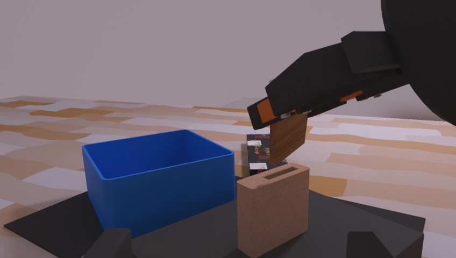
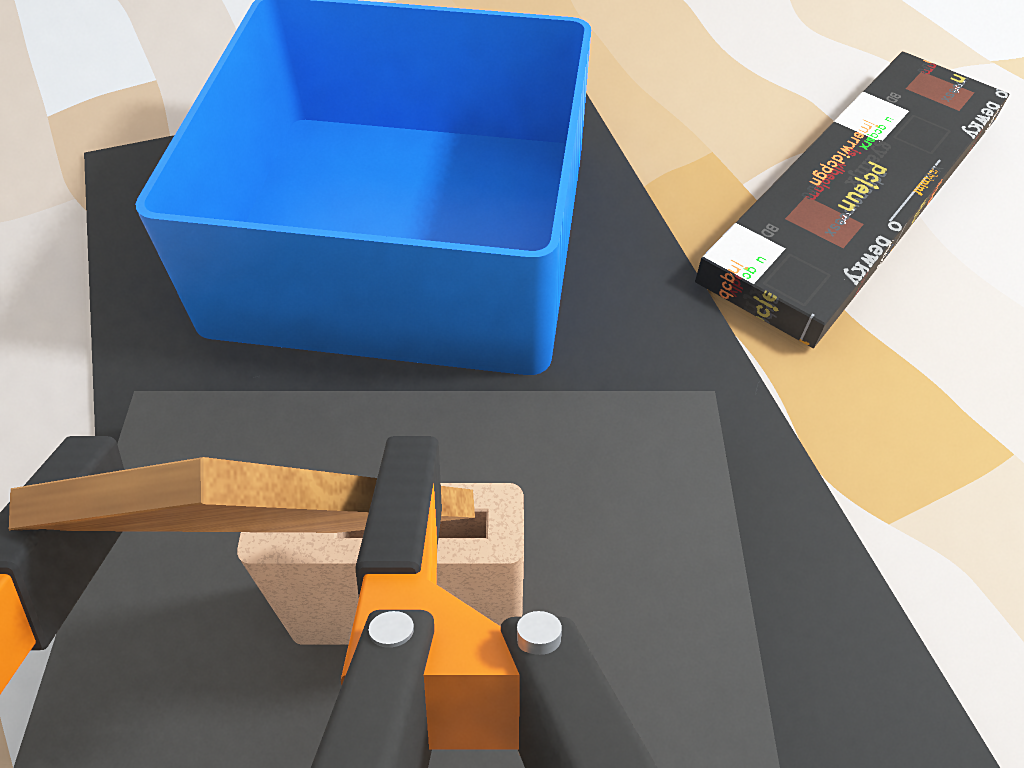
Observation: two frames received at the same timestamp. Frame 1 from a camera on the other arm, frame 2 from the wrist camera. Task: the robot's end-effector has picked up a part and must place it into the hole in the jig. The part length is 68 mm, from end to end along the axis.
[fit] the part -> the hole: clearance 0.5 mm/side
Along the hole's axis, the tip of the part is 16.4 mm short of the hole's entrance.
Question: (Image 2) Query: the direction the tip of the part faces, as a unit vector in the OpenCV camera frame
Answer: [0.39, 0.16, 0.91]

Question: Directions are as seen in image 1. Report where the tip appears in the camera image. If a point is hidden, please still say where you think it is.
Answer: [287, 152]

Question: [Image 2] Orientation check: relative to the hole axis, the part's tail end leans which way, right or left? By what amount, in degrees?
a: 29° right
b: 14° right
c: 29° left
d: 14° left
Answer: c

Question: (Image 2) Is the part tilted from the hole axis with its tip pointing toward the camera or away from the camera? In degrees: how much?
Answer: Away, 18°

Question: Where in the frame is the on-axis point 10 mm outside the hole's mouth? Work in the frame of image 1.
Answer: [281, 159]

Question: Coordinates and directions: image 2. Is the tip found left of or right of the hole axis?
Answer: Left

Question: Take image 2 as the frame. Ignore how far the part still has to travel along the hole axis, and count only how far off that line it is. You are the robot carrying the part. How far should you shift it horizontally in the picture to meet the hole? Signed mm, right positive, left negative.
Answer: +1.2 mm

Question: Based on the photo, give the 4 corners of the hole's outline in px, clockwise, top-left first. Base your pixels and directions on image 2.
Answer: [339, 510], [486, 510], [485, 537], [336, 537]

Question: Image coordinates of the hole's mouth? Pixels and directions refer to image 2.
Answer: [411, 523]

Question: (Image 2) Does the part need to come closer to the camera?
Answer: No.

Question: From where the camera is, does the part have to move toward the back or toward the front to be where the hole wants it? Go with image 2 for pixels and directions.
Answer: back

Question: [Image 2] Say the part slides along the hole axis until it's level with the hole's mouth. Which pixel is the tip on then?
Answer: [411, 548]

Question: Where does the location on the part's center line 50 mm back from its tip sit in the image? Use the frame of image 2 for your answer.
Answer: [212, 501]

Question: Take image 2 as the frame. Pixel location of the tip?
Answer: [403, 511]

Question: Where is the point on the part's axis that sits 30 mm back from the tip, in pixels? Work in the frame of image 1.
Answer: [289, 123]

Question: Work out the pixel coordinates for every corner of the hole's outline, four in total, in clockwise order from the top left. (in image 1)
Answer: [262, 176], [292, 166], [298, 168], [268, 179]

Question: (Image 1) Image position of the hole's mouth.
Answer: [280, 172]

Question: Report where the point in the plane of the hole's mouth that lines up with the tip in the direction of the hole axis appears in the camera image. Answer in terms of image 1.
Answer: [286, 174]

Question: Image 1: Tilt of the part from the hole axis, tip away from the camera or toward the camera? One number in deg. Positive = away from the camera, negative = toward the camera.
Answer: 33

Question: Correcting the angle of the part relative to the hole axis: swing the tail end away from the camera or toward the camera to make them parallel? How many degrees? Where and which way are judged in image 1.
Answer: Away, 33°
